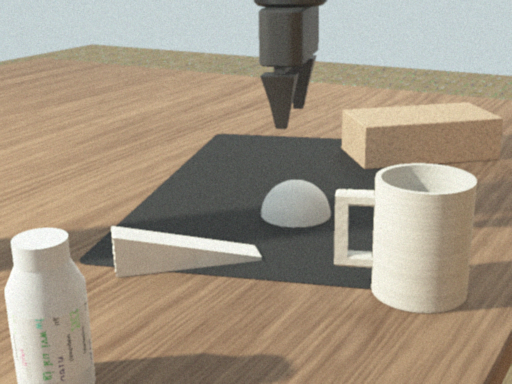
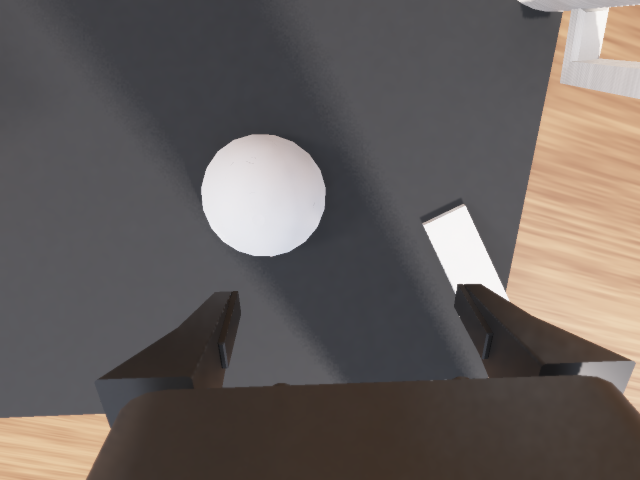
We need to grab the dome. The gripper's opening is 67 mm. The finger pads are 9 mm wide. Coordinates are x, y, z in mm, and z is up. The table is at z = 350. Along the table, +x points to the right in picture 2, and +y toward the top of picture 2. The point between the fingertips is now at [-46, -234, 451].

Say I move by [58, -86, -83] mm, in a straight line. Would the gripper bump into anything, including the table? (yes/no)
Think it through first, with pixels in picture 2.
Path of the gripper's tip: [347, 298] to [430, 338]
Height above the table: 101 mm to 18 mm
After 125 mm, a finger hits the plastic wedge at [496, 339].
Answer: yes
